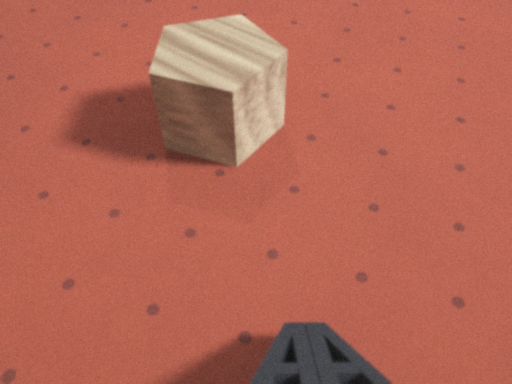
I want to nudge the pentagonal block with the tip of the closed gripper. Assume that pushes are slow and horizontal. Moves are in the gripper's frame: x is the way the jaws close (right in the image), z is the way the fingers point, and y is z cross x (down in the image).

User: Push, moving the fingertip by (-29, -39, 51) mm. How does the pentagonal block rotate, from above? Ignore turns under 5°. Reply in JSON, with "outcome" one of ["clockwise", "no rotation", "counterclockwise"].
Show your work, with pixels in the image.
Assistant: The push goes from (304, 342) to (194, 140).
In the image, it goes mostly up.
The center of mass is at (218, 89). Projected to the push's height, it's at (220, 113).
The push's line passes left of the center of mass.
Pushing up, left of the center of mass, turns it clockwise.
Answer: {"outcome": "clockwise"}
